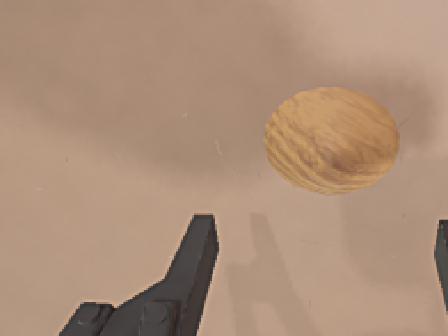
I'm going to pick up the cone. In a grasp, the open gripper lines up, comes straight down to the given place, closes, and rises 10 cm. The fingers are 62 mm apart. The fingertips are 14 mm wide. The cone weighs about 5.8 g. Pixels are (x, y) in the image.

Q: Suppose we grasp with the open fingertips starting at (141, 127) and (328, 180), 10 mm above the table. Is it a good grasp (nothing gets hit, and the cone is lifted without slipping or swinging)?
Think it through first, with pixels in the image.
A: Way in: a finger hits the cone at (340, 176).
Answer: No.
